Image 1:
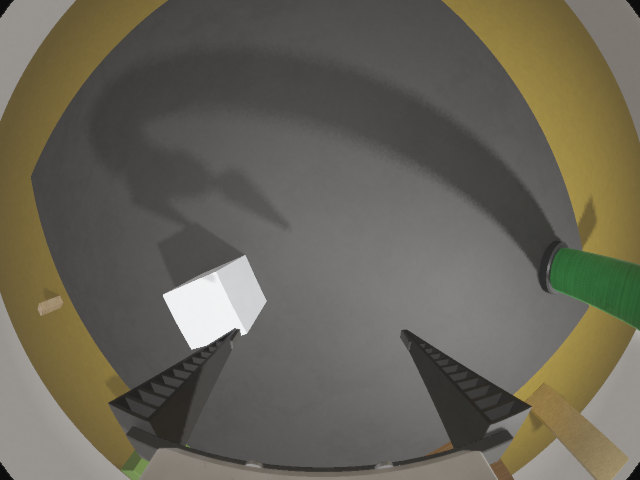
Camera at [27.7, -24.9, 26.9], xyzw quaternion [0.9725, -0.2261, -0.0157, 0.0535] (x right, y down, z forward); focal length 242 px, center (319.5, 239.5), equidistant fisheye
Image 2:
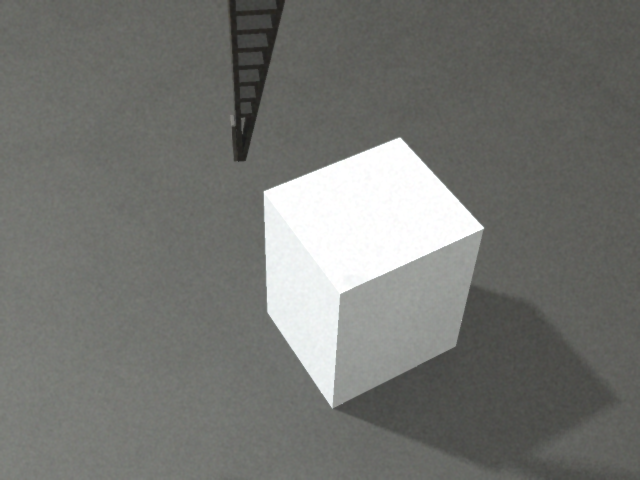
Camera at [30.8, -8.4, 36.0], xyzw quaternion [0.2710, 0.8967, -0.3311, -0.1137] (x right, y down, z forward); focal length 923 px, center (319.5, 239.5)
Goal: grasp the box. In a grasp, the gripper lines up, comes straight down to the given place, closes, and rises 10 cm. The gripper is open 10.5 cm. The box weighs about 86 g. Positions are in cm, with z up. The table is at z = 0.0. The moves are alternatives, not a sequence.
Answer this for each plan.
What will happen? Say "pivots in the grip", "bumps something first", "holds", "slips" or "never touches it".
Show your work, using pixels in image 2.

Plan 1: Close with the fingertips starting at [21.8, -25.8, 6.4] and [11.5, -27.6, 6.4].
Open fingertips: [238, 363] and [423, 224]
Their height above the table: 6.4 cm
Way in: a finger hits the box at [433, 196].
Answer: bumps something first

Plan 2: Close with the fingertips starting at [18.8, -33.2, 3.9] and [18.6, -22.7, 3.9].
Open fingertips: [214, 248] and [350, 416]
Their height above the table: 3.9 cm
Way in: clear.
Between the pads: nothing. They close 0.8 cm to the side of it.
Answer: never touches it

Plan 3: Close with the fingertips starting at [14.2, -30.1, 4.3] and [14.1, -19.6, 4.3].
Open fingertips: [337, 245] and [492, 414]
Their height above the table: 4.3 cm
Way in: a finger hits the box at [345, 179].
Answer: bumps something first
